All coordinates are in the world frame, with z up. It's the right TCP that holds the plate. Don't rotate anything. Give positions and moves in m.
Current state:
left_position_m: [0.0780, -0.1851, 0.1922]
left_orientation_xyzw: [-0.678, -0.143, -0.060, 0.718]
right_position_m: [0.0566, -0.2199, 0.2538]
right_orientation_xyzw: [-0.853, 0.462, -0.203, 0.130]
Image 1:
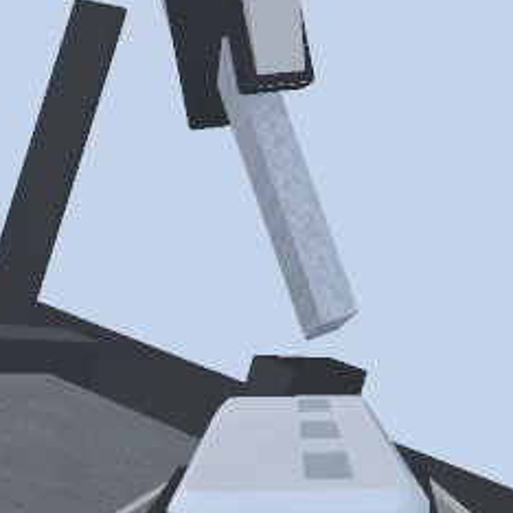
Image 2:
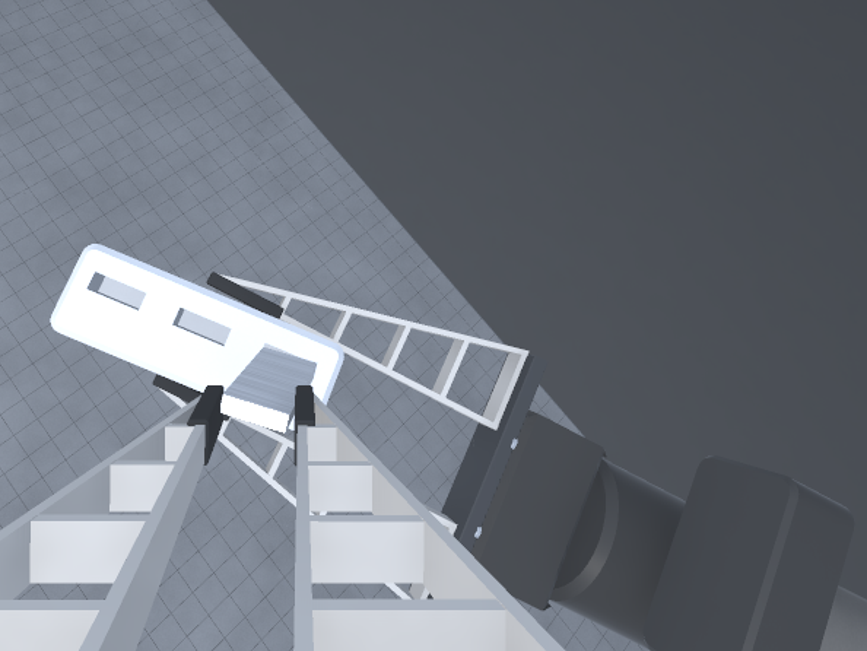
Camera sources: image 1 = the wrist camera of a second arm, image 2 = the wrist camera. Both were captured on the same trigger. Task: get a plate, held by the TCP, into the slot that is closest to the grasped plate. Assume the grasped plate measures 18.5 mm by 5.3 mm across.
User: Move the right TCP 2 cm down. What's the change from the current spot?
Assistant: [0.0000, 0.0000, -0.0200]
